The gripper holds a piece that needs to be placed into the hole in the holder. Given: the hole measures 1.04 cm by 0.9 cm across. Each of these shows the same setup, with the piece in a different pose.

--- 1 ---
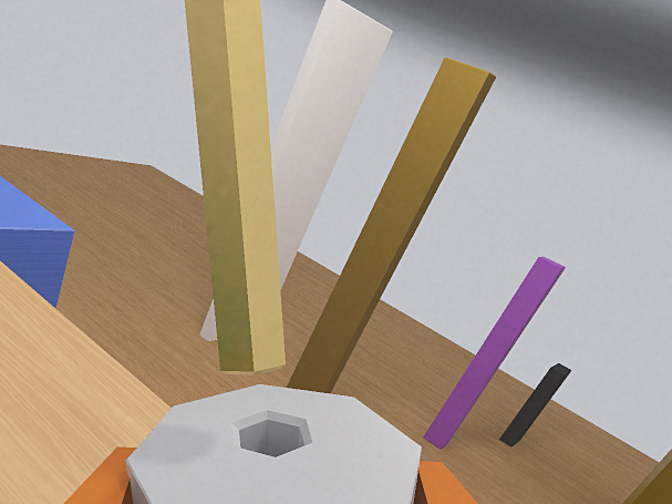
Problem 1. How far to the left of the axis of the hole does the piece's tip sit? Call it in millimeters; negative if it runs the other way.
2.5
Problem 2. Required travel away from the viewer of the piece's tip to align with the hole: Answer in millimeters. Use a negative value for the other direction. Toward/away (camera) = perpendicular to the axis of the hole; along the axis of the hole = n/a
3.1
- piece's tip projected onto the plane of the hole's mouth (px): (253, 444)
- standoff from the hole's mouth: 11.9 mm

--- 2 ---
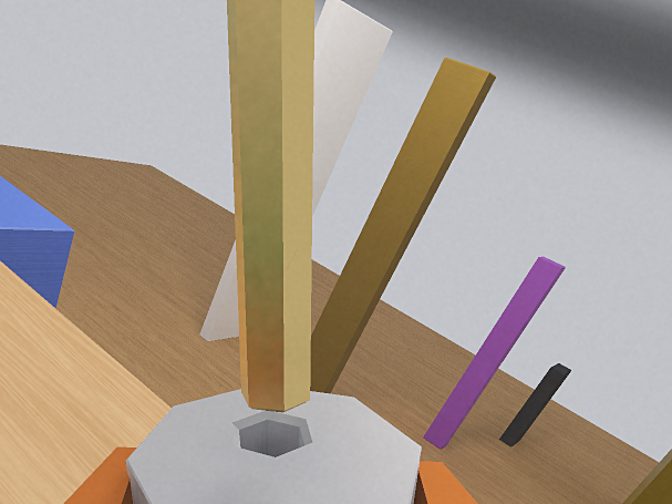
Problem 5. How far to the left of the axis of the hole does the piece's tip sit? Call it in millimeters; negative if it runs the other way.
-0.6
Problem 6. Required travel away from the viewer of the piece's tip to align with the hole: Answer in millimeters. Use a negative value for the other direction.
2.2
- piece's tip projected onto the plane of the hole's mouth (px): (275, 440)
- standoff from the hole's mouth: 6.6 mm

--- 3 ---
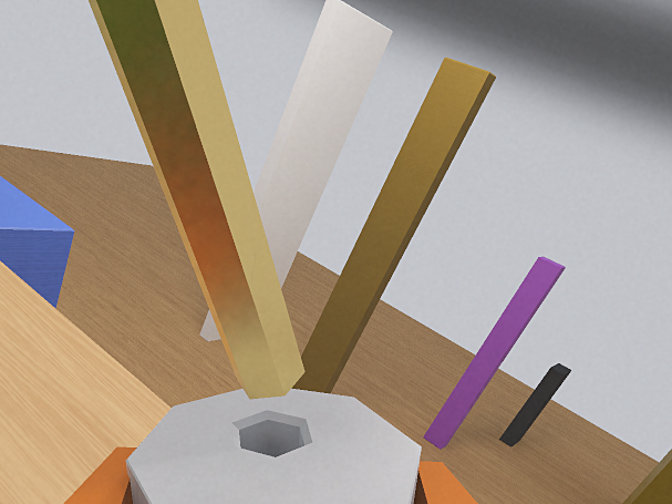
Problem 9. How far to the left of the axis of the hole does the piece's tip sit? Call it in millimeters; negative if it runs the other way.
-0.1
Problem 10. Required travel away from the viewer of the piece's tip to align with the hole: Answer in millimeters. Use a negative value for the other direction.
-0.2
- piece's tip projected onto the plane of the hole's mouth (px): (271, 431)
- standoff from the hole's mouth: 8.6 mm

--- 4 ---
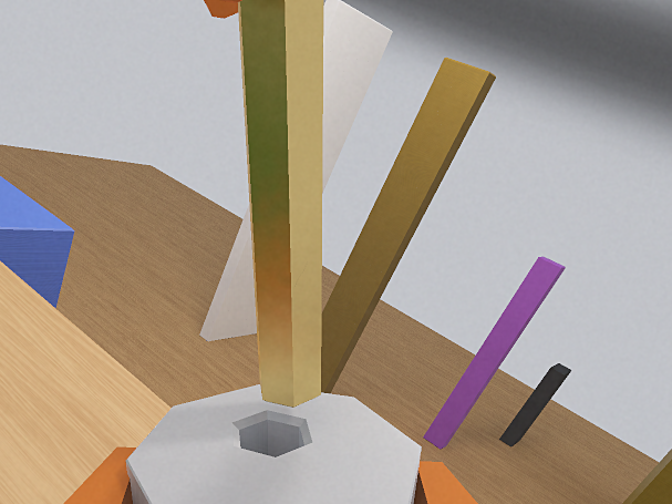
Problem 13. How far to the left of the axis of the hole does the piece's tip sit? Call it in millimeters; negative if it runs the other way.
-2.7
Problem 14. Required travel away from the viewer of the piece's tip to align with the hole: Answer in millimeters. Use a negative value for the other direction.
-4.5
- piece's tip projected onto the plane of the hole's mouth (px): (289, 416)
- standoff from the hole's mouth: 4.2 mm

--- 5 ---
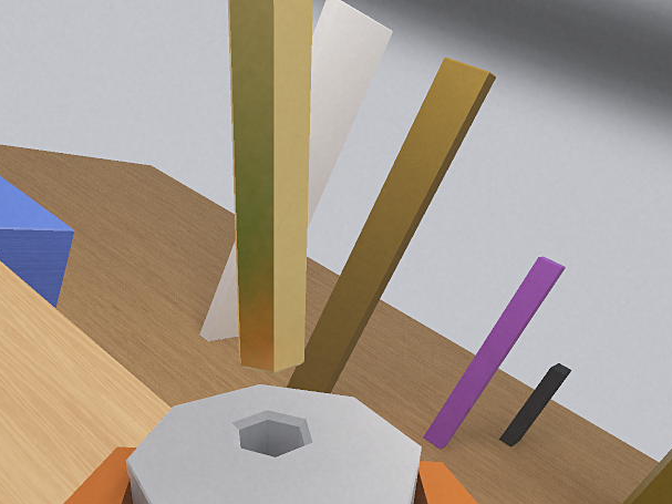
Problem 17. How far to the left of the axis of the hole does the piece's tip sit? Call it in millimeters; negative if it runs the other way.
0.0
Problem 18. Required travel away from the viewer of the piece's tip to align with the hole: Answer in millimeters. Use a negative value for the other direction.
0.0
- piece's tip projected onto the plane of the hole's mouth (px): (270, 432)
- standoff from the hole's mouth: 11.6 mm

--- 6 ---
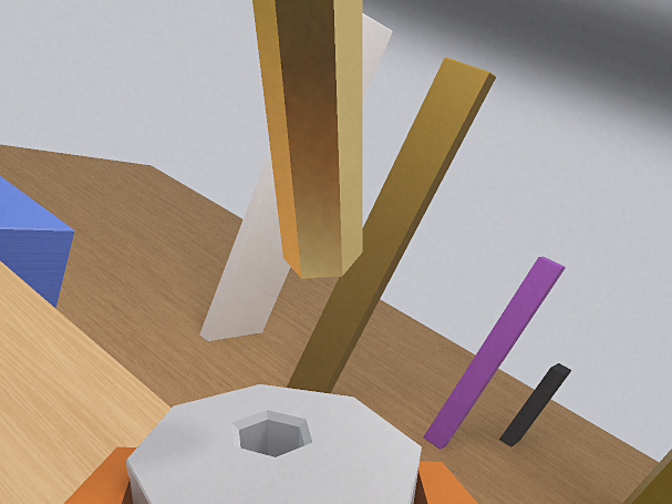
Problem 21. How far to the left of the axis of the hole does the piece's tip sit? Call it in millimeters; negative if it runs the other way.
-6.4
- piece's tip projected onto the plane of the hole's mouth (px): (316, 430)
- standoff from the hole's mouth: 25.1 mm

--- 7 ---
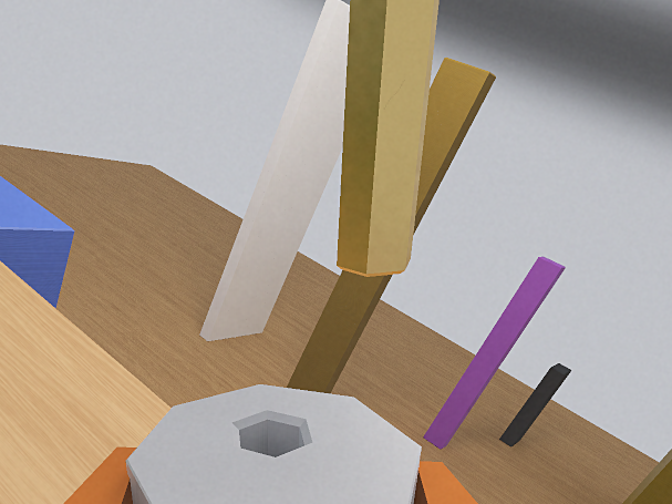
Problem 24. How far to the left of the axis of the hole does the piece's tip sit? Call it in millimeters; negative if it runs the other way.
-12.7
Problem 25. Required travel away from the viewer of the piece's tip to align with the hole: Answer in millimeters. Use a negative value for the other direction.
-3.6
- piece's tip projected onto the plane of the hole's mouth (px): (361, 423)
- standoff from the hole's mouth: 23.3 mm
